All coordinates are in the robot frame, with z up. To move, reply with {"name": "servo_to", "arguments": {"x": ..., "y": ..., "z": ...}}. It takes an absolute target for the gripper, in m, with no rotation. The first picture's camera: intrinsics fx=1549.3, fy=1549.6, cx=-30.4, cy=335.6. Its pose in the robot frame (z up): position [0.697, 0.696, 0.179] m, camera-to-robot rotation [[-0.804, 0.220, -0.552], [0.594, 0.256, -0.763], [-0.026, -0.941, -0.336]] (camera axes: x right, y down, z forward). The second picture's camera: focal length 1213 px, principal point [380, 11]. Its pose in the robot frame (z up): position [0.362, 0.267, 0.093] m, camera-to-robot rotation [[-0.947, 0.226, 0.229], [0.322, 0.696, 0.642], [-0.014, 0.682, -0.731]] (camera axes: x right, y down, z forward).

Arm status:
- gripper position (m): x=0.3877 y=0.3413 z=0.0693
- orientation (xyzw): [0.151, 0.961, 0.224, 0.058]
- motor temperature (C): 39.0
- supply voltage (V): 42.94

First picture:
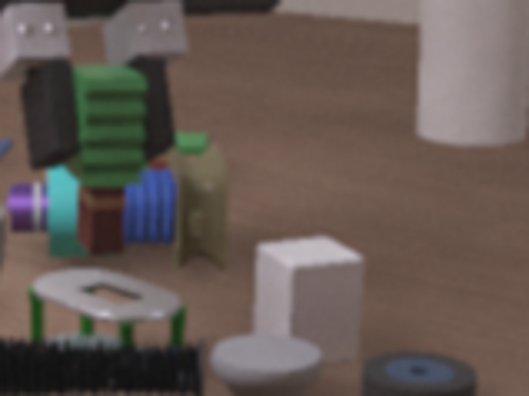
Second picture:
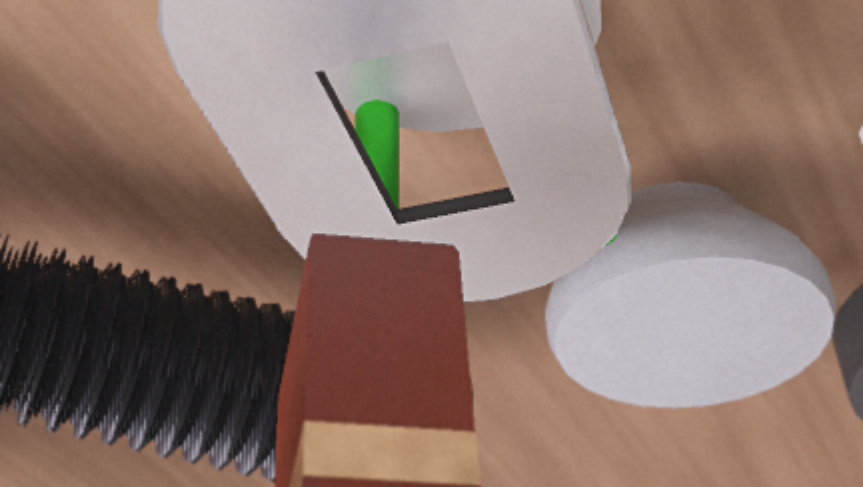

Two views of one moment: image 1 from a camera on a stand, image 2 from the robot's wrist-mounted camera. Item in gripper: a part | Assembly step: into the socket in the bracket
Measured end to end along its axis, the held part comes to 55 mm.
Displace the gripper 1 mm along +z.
{"name": "servo_to", "arguments": {"x": 0.3877, "y": 0.3413, "z": 0.0703}}
